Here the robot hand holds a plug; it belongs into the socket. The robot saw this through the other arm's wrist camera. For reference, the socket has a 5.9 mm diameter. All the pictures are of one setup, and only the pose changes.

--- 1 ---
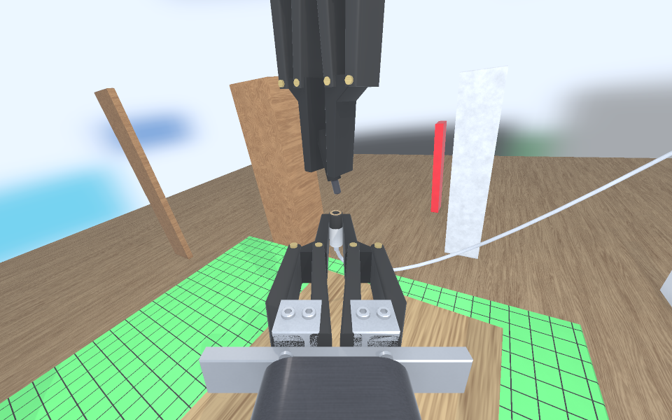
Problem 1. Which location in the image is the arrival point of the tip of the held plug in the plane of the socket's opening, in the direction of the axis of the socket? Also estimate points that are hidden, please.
[338, 213]

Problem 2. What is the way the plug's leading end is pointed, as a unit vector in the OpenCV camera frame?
[0.24, 0.94, 0.24]

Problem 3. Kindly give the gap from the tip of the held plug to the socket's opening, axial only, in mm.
16.6 mm

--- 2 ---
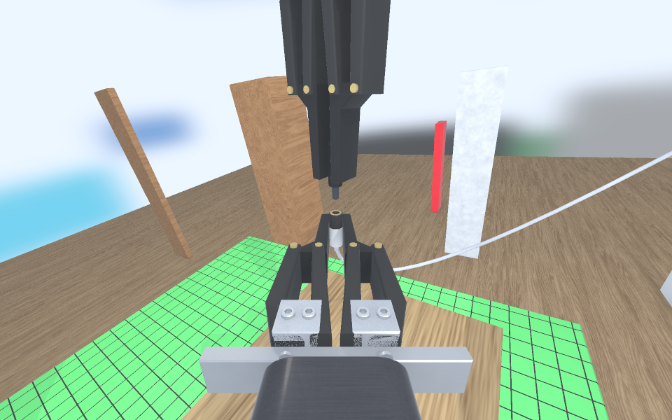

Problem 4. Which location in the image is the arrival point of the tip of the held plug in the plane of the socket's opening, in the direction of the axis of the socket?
[335, 212]

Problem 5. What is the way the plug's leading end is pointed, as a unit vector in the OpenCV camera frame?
[0.01, 0.90, 0.43]

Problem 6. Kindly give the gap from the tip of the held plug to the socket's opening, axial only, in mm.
11.8 mm
